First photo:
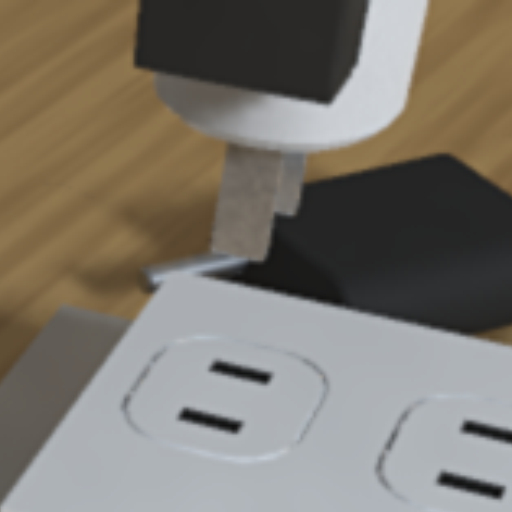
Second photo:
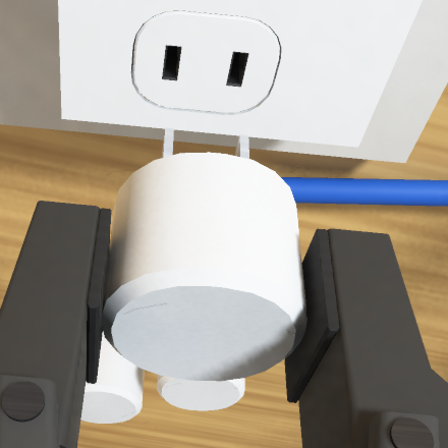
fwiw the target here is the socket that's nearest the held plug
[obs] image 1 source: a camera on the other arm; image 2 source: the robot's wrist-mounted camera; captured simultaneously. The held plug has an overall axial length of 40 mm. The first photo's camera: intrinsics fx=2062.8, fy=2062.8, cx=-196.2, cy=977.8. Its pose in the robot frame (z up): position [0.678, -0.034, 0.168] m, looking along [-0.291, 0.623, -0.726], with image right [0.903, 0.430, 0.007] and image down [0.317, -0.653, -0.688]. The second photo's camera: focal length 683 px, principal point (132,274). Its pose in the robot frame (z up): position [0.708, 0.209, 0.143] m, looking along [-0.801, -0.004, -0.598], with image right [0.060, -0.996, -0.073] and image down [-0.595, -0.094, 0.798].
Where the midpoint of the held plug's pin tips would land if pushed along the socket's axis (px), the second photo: (205,66)
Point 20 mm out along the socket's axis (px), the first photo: (252,245)

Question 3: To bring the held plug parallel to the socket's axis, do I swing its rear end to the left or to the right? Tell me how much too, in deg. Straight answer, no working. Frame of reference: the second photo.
0 deg
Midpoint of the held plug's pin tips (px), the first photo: (253,231)

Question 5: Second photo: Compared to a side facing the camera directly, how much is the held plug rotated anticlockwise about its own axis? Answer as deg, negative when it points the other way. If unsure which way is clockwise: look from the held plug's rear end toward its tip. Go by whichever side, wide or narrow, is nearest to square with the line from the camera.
-8
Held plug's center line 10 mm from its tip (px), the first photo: (268,148)
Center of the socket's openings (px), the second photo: (204,66)
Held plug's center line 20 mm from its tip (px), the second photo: (203,231)
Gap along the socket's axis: 22 mm
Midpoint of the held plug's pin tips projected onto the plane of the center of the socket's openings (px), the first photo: (225,396)
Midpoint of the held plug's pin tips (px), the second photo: (204,143)
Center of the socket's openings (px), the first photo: (225,396)
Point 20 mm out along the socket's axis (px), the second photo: (203,136)
